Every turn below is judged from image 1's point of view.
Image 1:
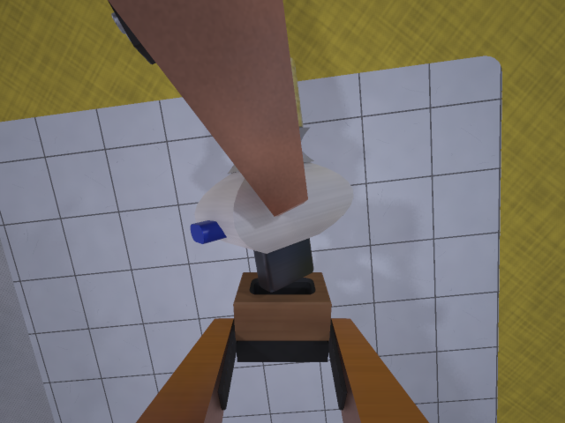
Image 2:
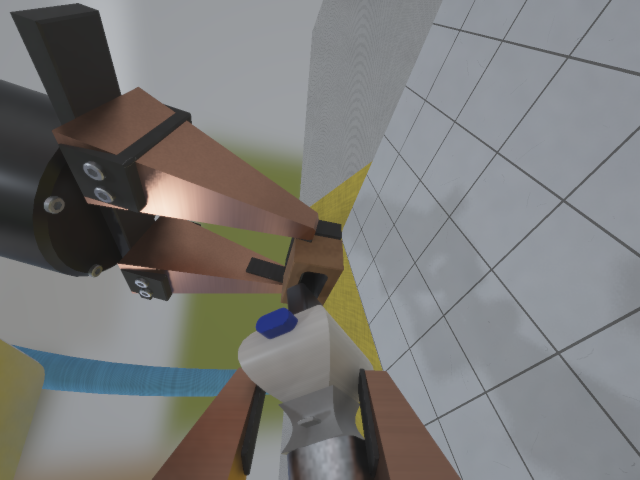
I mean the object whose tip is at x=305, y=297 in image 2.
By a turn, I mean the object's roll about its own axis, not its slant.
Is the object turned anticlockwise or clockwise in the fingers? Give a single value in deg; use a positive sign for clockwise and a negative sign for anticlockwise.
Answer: -26
